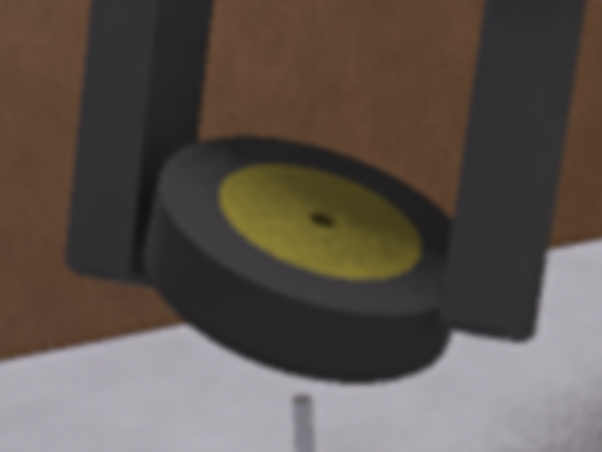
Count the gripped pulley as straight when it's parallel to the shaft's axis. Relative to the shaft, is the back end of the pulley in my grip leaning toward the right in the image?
Yes
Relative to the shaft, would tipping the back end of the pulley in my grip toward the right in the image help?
No
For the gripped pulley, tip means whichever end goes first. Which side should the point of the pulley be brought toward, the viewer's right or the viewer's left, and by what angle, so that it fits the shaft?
The viewer's right, 17°
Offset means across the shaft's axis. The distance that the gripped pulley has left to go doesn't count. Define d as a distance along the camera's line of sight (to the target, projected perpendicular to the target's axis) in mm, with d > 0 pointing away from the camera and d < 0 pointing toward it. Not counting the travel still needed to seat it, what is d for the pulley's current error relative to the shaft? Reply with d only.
2.5
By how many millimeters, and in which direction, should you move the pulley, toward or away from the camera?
2.5 mm toward the camera
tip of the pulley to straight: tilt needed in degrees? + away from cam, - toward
-6°
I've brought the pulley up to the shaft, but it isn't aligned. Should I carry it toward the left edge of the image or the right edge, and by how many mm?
The left edge, 1.2 mm
